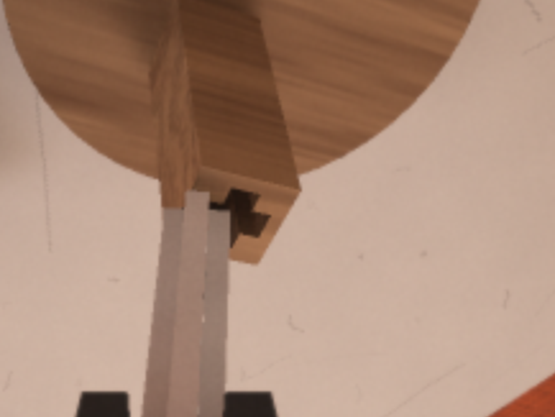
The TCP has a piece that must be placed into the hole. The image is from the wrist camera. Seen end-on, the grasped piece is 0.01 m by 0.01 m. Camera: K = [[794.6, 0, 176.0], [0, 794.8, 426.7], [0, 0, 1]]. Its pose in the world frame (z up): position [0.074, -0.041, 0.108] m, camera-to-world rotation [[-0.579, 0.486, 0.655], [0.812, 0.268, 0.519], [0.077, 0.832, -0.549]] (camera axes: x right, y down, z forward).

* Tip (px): [197, 219]
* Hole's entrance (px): [231, 219]
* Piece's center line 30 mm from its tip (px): [187, 364]
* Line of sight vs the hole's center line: 43 deg
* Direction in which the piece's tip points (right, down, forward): [0.06, -0.79, 0.61]
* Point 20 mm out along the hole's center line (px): [247, 317]
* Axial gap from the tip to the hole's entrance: 1 mm
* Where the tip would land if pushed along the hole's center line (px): [196, 214]

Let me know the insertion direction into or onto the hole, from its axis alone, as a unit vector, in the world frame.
[0.00, 0.00, -1.00]

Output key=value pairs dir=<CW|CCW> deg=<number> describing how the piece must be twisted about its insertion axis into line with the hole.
dir=CW deg=19

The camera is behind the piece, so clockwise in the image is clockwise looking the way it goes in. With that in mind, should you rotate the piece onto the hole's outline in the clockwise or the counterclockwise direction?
Rotate it in the clockwise direction.

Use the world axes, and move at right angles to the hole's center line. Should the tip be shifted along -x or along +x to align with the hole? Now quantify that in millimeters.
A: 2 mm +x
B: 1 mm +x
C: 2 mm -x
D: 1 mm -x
C

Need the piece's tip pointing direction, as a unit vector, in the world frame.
[-0.01, 0.16, -0.99]

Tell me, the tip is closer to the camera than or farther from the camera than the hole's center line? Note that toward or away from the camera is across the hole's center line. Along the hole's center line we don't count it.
Closer

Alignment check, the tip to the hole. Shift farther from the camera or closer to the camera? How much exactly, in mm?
Farther, 2 mm

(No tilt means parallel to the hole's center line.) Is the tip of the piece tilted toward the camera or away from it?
away

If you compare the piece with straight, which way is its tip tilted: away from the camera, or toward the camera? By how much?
Away from the camera, 6 degrees
